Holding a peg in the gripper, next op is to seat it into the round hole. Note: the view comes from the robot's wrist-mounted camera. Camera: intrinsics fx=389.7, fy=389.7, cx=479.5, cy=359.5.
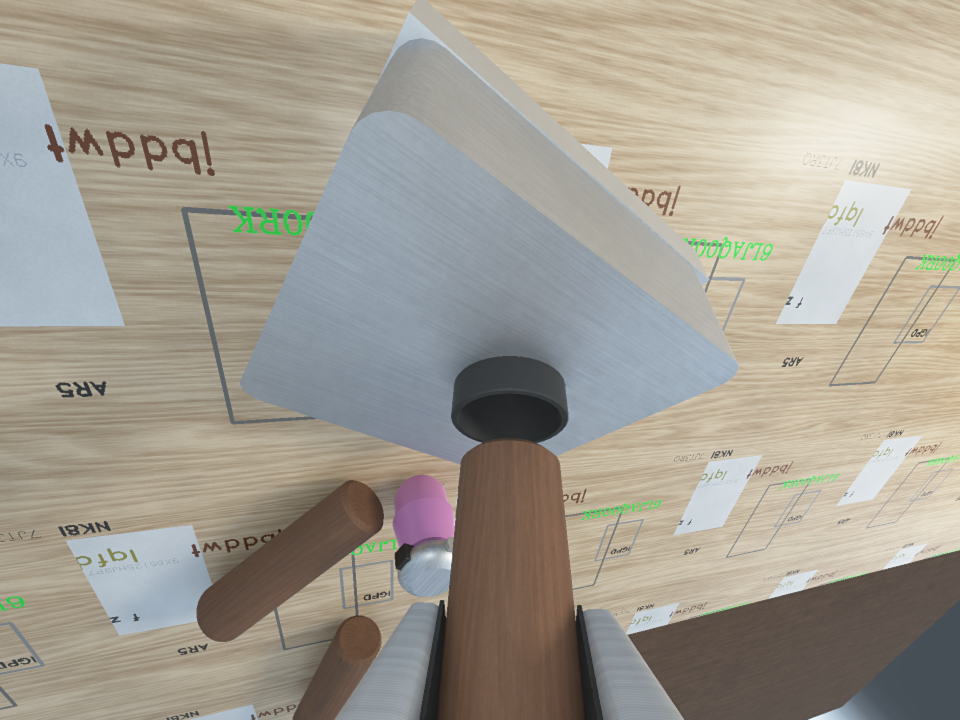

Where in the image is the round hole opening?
(509, 421)
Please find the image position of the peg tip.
(509, 460)
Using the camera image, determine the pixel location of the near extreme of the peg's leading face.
(509, 437)
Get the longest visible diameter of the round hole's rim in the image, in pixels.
104 px
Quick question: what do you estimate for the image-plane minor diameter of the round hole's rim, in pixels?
51 px
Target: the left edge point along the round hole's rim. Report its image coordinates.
(457, 421)
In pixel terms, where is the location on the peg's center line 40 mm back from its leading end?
(510, 633)
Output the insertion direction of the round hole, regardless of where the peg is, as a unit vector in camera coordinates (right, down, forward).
[0.04, -0.79, 0.61]
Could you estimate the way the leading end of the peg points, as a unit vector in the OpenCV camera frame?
[0.05, -0.73, 0.69]
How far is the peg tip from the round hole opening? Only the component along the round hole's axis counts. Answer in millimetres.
7.5 mm
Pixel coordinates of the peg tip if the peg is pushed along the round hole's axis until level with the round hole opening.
(509, 435)
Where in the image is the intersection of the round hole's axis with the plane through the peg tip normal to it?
(509, 447)
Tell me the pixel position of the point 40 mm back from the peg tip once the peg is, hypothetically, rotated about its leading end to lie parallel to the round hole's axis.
(511, 635)
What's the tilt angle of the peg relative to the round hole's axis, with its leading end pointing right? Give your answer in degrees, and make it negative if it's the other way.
0
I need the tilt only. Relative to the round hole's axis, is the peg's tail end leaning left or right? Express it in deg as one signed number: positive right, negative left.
0
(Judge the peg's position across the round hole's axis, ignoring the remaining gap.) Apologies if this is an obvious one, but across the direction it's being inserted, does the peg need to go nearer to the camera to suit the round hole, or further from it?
nearer
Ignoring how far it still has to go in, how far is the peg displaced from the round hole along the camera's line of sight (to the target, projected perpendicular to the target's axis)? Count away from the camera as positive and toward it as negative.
+8.6 mm
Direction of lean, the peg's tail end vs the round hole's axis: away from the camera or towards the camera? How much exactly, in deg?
Towards, 6°
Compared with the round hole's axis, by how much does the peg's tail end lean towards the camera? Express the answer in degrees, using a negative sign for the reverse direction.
6
